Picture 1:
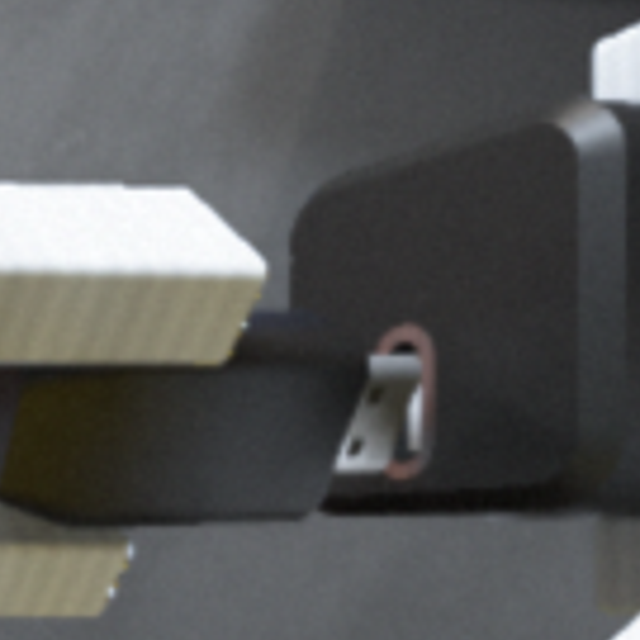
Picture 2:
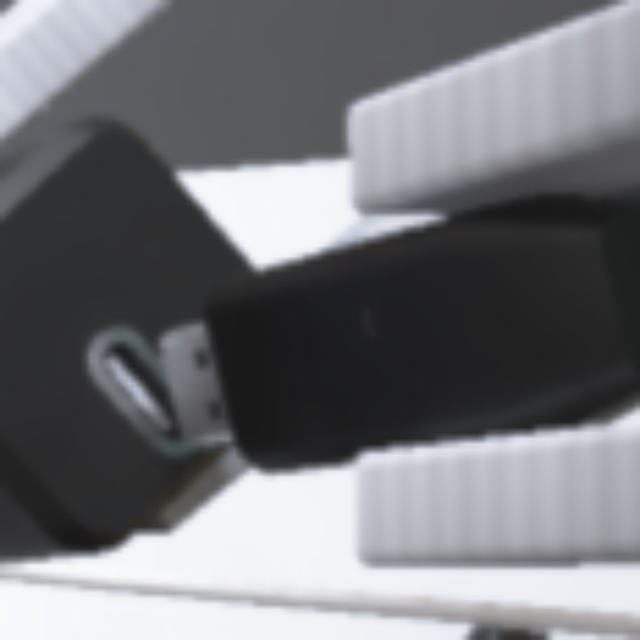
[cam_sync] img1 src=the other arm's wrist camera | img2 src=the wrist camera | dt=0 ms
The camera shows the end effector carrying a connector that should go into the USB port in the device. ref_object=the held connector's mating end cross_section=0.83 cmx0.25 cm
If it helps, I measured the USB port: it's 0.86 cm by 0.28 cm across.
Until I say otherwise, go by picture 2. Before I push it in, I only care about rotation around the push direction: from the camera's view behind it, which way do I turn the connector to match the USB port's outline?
Counterclockwise
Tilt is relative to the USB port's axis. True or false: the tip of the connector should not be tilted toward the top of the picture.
True
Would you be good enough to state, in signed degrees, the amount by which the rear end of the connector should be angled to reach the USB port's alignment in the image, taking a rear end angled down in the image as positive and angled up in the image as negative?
-2°
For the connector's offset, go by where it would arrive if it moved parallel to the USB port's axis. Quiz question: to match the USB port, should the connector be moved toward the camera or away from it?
Toward it
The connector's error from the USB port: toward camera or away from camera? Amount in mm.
Away from camera, 1 mm.
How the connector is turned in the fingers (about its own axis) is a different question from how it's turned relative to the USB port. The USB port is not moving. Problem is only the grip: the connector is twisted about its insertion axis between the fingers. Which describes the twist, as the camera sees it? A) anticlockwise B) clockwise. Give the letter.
A
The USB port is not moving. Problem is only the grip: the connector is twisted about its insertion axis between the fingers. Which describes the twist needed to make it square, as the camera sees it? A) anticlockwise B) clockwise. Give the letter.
B
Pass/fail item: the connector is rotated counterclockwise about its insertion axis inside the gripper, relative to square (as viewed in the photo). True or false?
True
